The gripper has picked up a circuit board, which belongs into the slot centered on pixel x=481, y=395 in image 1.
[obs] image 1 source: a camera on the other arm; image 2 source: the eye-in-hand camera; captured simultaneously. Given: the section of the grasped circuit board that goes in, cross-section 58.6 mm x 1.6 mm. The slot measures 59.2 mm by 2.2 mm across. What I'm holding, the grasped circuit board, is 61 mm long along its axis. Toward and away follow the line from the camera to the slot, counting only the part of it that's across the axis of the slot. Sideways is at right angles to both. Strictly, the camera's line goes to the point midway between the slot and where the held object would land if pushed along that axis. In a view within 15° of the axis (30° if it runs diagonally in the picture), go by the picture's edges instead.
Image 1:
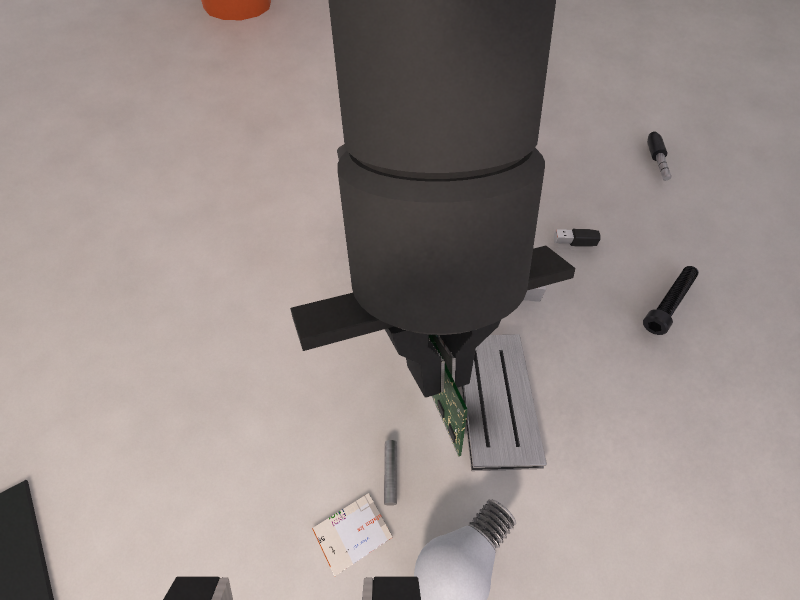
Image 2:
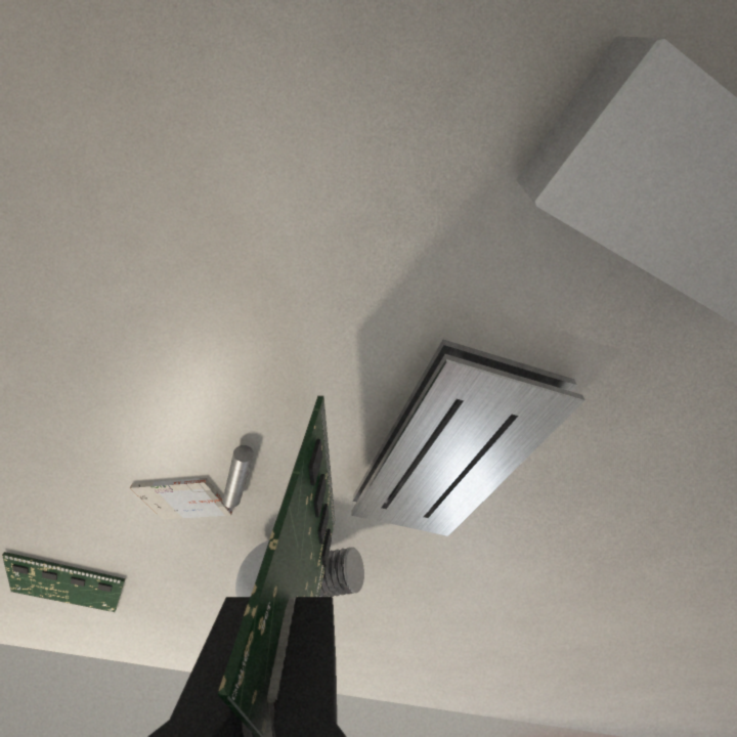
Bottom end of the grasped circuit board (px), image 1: [437, 406]
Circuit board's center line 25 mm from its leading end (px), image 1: [437, 387]
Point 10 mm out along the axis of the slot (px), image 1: [484, 388]
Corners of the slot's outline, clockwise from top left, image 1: [472, 350], [476, 350], [490, 446], [486, 447]
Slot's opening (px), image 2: [416, 462]
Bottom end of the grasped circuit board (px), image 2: [328, 466]
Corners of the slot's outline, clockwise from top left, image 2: [455, 399], [463, 401], [386, 508], [381, 507]
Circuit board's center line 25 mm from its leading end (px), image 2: [307, 546]
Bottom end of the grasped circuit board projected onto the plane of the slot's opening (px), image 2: [329, 456]
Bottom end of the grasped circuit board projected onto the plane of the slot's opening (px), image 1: [437, 409]
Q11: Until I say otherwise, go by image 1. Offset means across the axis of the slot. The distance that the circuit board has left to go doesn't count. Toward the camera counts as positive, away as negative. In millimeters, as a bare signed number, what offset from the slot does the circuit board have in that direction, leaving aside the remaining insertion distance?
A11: 17
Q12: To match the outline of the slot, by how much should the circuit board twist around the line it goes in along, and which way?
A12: Clockwise, 18°.
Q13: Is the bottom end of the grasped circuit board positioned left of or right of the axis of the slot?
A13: Left
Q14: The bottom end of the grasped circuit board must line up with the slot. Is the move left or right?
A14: Right
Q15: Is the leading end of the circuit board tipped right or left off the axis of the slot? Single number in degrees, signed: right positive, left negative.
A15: 5
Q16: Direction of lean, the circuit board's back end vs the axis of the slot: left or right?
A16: Left
